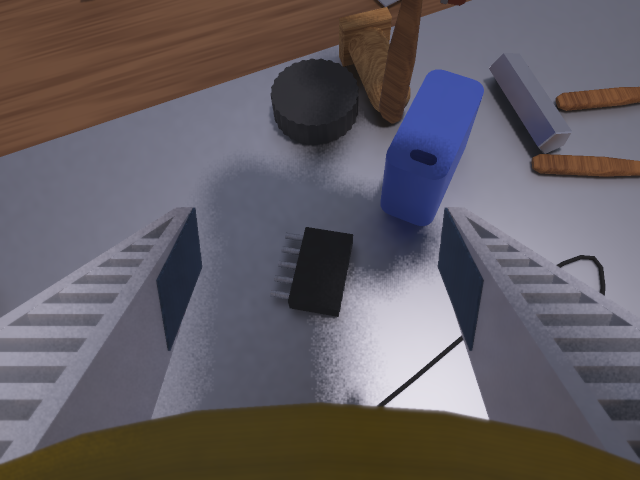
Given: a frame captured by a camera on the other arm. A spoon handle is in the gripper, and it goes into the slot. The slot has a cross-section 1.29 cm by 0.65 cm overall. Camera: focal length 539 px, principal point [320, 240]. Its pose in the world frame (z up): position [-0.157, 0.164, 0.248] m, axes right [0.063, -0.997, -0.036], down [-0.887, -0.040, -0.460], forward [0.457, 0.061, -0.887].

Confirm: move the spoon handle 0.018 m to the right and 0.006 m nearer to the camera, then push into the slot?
Not yet. Tilt the spoon handle's back end 3 degrees to the left, pivoting on its bottom. Twist it 16 degrees anticlockwise, as seen from its back end. Then make that move, and guide it straight in.
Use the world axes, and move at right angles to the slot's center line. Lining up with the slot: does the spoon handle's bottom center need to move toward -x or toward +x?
-x
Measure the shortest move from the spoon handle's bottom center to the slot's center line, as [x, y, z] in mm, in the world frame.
[-8.6, -17.0, 0.0]
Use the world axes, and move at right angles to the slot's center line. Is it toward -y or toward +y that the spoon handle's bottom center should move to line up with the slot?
-y
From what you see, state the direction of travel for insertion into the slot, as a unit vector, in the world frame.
[0.00, 0.00, -1.00]
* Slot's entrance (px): [423, 157]
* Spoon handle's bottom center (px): [389, 118]
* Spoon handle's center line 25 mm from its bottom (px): [397, 78]
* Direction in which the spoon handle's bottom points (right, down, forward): [-0.01, 0.43, 0.90]
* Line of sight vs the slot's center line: 37 degrees
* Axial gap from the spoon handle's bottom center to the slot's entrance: 0.016 m
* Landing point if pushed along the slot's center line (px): [386, 141]
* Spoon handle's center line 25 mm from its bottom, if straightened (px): [394, 77]
